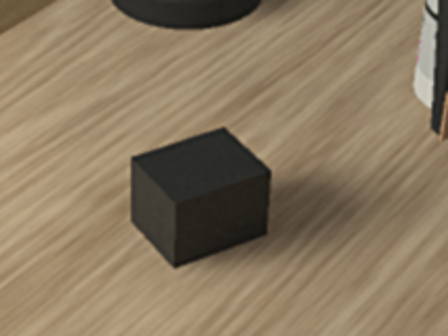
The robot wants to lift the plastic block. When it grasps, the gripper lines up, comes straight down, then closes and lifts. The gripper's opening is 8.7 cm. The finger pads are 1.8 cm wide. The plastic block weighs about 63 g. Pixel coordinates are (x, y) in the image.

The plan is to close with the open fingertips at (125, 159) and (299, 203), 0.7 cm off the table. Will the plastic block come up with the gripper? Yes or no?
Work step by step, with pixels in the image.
Way in: clear.
The fingers overlap it by 2.9 cm from their tips.
They meet a corner or a slope.
That's too steep for friction to hold.
Answer: No
